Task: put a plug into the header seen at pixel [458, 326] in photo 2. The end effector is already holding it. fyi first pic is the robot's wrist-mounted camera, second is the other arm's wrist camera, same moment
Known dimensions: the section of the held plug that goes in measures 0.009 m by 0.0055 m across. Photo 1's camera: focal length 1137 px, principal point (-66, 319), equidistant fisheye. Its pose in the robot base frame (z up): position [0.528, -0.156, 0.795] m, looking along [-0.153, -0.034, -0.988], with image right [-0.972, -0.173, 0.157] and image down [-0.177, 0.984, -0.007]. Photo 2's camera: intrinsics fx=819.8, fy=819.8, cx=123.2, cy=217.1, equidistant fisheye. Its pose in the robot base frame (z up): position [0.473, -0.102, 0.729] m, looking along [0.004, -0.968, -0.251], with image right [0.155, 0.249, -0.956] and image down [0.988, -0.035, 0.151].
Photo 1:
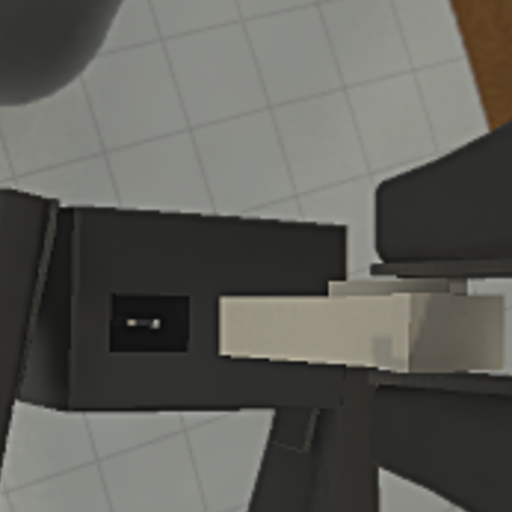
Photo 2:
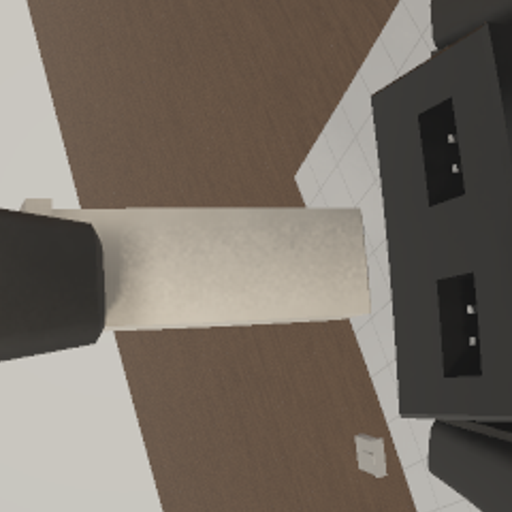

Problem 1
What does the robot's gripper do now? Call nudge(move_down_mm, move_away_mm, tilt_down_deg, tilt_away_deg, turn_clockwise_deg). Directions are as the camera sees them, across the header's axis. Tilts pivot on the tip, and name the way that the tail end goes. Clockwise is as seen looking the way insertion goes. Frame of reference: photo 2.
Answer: nudge(6.0, -0.5, 0, 0, 1)
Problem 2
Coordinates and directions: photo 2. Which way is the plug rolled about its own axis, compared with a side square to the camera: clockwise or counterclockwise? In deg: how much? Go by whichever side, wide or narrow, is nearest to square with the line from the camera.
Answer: 8° counterclockwise
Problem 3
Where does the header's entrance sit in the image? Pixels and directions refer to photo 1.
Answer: (150, 323)
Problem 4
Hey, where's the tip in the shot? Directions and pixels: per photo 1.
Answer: (257, 326)
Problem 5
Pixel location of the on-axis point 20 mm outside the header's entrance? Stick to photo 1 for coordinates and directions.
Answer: (257, 328)
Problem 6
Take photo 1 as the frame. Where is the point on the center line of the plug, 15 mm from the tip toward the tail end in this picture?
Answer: (351, 329)
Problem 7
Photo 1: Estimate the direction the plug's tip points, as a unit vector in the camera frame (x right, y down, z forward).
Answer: [-0.30, -0.01, 0.95]
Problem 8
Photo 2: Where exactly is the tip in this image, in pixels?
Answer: (352, 265)
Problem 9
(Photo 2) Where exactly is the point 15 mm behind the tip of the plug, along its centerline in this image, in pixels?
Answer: (191, 270)
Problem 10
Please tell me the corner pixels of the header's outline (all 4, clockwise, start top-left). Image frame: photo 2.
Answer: (436, 280), (473, 271), (481, 375), (443, 377)
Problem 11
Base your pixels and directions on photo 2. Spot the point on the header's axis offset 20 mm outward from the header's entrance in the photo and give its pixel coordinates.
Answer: (266, 339)
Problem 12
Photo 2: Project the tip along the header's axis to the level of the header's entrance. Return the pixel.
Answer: (452, 262)
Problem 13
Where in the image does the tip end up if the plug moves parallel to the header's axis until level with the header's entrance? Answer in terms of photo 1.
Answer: (199, 323)
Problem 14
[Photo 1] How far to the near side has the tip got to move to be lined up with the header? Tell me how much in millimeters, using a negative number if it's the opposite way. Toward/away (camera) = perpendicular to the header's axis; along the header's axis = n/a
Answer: 6.0
